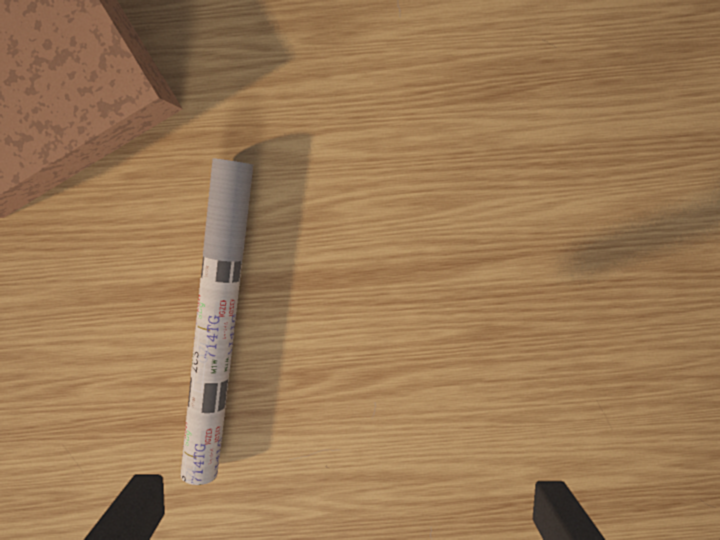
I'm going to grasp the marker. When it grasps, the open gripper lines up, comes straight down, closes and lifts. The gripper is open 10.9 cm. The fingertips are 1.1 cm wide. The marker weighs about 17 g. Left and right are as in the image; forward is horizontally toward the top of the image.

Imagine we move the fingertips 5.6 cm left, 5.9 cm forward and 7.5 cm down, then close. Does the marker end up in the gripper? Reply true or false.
true

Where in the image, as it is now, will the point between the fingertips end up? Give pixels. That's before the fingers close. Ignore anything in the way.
(219, 264)

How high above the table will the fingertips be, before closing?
0.6 cm

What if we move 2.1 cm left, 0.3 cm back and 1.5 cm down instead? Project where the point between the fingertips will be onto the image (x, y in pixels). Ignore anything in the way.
(286, 478)

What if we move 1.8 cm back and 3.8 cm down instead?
(351, 479)

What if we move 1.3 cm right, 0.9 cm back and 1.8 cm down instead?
(388, 489)

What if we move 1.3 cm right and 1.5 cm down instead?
(389, 470)

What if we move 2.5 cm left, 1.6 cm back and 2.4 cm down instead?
(280, 498)

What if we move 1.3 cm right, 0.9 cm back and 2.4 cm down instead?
(388, 477)
